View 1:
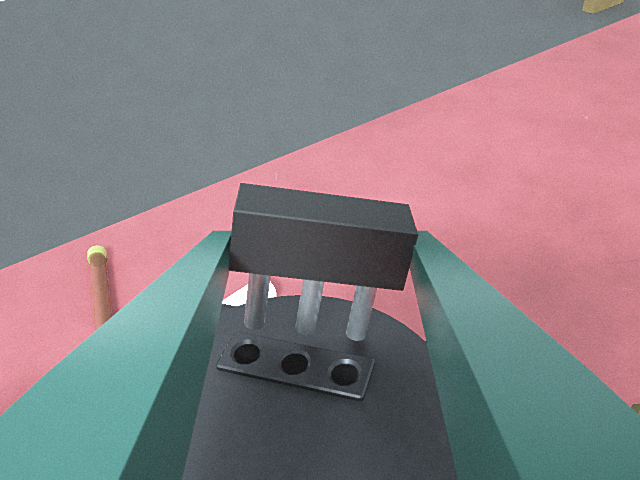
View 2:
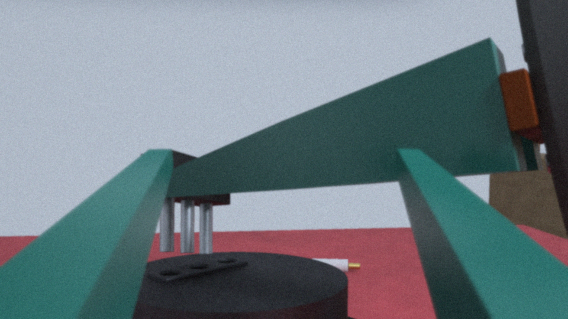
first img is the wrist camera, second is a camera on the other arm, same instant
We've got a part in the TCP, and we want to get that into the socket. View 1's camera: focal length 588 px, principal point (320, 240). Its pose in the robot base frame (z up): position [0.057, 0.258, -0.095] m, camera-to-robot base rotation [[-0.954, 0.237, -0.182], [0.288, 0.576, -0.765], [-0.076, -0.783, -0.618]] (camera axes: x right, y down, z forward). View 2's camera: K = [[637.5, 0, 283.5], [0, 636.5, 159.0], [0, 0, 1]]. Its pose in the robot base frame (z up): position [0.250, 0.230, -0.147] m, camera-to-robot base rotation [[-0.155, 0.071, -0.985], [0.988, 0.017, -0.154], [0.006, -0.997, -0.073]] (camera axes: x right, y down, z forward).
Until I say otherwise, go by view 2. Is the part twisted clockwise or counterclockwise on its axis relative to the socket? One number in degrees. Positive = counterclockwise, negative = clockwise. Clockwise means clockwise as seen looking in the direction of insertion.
19

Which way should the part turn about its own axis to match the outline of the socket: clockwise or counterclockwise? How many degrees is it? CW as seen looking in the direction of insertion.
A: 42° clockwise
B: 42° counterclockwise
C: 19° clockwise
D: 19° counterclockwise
C

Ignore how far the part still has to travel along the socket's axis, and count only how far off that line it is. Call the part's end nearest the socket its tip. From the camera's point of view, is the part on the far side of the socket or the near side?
The far side

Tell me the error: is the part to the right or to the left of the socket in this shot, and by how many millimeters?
To the left, 4 millimeters

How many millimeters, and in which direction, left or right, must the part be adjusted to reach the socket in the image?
4 mm, right

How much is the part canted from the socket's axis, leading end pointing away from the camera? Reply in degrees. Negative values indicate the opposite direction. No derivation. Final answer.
-15

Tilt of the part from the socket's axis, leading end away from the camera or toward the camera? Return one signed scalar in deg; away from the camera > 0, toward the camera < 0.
-15

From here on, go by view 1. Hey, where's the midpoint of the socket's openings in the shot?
(294, 361)

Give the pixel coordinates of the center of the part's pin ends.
(305, 328)

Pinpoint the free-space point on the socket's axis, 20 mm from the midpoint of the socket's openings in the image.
(284, 298)

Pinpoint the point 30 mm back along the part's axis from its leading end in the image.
(324, 217)

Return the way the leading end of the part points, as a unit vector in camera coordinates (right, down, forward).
[-0.15, 0.85, 0.50]

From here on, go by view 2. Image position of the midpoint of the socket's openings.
(199, 266)

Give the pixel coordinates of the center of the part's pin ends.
(187, 252)

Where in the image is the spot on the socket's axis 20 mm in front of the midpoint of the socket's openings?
(199, 207)

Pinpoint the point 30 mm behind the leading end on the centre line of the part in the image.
(188, 167)

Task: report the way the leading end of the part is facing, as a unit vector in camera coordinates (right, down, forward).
[0.02, 0.98, -0.19]

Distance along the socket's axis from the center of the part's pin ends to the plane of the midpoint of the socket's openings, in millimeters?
3 mm

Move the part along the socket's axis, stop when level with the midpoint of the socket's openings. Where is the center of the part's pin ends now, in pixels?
(187, 262)

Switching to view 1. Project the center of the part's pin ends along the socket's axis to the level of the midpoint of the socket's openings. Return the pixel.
(306, 338)

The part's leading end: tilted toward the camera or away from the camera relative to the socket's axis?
Toward
